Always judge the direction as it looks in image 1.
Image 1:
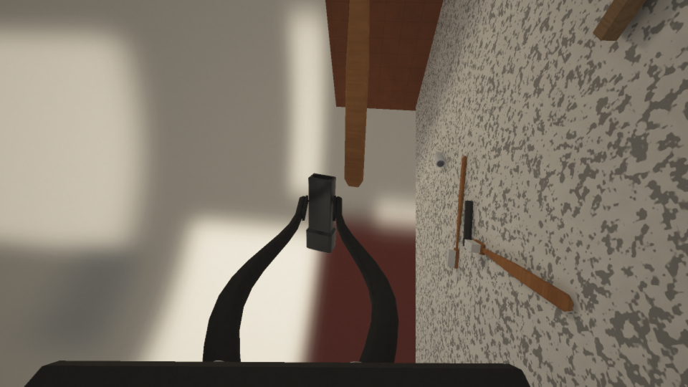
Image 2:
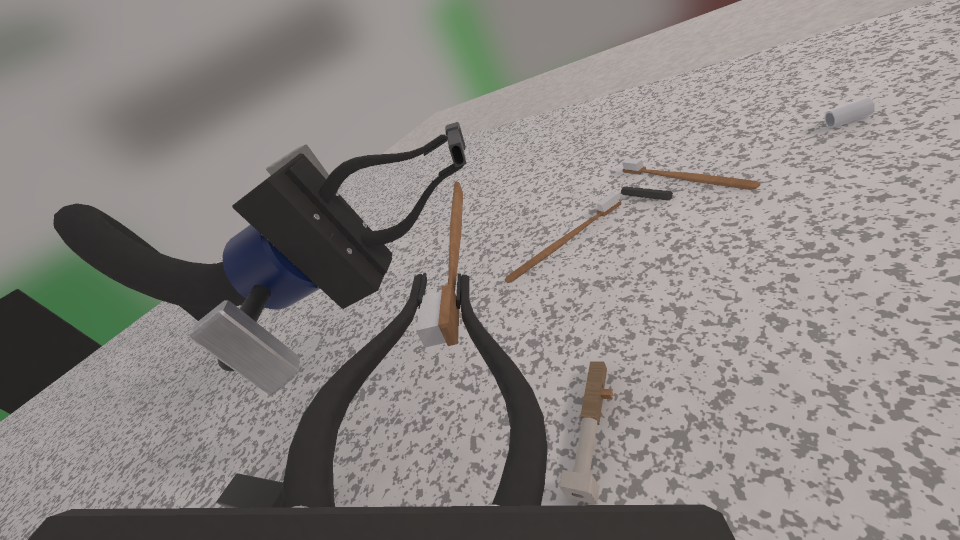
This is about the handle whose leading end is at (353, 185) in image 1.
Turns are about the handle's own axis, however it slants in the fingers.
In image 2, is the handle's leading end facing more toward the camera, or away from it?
away
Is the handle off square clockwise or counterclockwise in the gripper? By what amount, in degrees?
16.9° counterclockwise
